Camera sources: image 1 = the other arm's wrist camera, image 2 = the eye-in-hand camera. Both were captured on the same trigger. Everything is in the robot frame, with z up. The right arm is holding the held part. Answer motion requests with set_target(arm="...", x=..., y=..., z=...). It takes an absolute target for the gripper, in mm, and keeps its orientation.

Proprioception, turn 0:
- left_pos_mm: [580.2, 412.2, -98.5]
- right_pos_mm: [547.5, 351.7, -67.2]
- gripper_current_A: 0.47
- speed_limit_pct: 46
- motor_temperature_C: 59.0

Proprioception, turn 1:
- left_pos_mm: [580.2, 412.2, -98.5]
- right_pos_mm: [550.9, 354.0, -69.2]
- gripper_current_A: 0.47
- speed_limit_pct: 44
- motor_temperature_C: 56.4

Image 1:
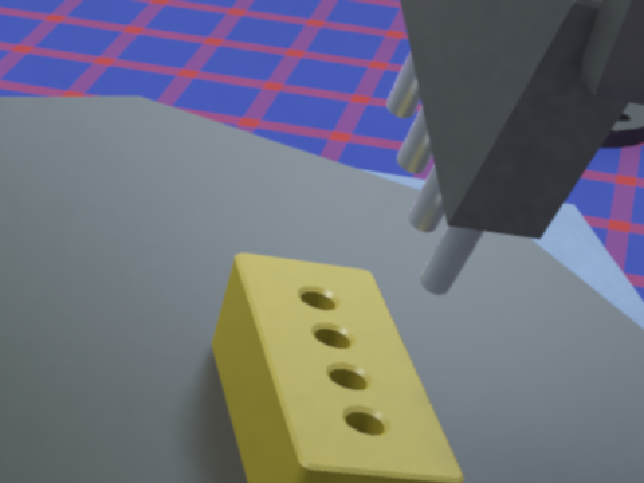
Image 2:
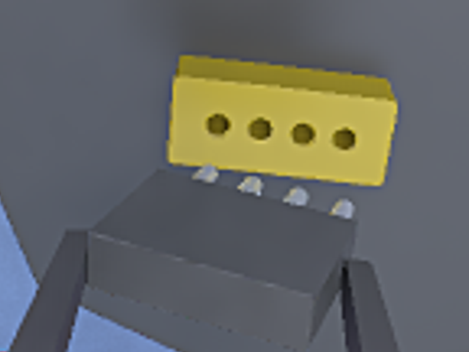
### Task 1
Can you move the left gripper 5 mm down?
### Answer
set_target(arm="left", x=580.2, y=412.2, z=-103.5)
